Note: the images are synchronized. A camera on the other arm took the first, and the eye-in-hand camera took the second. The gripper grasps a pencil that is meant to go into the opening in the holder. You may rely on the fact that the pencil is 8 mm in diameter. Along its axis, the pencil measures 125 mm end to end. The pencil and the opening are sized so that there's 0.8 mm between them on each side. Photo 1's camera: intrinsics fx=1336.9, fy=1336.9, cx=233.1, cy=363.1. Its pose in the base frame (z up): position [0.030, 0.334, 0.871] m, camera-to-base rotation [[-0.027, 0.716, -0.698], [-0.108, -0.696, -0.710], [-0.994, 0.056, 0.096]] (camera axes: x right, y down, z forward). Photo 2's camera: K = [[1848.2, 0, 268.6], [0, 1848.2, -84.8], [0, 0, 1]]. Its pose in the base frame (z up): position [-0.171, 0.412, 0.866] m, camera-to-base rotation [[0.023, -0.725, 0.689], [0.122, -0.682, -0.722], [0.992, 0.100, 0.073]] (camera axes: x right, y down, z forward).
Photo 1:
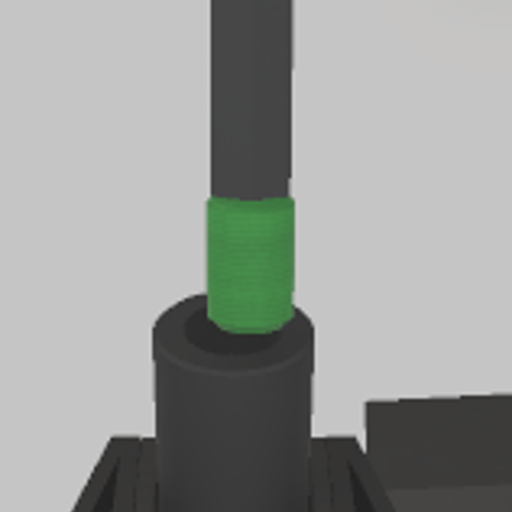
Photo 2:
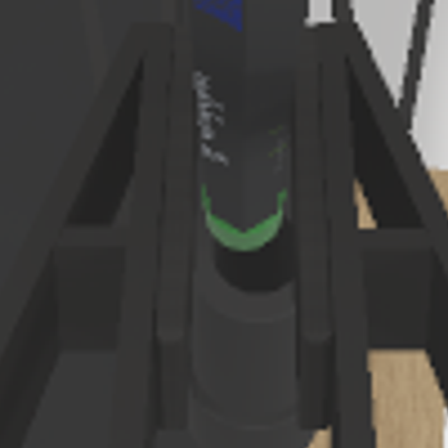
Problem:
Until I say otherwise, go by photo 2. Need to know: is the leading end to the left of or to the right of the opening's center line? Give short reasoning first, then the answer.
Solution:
Leading end at (243, 213), opening at (257, 250)
Gap along the axis ≈ 2.5 mm
Pushed straight in, it lands at (243, 222)
Its miss has a component of 14.7 px to the left
Scale that way ≈ 9.34 px/mm
Offset = 14.7 / 9.34 = 1.6 mm
Answer: Left
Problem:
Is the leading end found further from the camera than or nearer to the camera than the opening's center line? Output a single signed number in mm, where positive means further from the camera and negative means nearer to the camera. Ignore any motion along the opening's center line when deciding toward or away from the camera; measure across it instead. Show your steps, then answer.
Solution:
Photo 2: leading end at (243, 213), opening at (257, 250)
Photo 1: leading end at (250, 323), opening at (233, 328)
Let g be the gap along the axis, d the offset away from photo 2's camera, and s the offset to the right in photo 2
s ≈ -1.6 mm
In photo 2 it looks 3.8 mm out along the axis: 0.35 g + 0.94 d + 0.01 s = 3.8
In photo 1 it looks 0.4 mm out along the axis: 0.85 g - 0.52 d + 0.01 s = 0.4
Solving: g = 2.4 mm, d = 3.2 mm
Answer: 3.2
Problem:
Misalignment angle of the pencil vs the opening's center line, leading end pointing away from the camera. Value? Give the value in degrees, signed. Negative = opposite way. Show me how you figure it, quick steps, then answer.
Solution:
If it were straight, the pencil would be seen about 22° from end-on
It's seen about 9° from end-on
Its back end leans 22 - 9 = 13° nearer to the camera, so its leading end points further from the camera
Answer: 13
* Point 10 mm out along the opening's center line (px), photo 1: (233, 235)
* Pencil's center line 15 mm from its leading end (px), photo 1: (250, 163)
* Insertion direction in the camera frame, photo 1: [0.00, 0.84, 0.55]
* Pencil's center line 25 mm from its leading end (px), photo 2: (244, 170)
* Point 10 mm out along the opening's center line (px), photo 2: (258, 215)
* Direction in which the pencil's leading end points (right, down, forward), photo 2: [-0.01, 0.32, 0.95]
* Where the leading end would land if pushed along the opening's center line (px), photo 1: (250, 346)
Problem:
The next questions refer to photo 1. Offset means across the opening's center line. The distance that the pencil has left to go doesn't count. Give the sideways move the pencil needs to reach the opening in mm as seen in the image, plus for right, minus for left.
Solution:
-1.6 mm
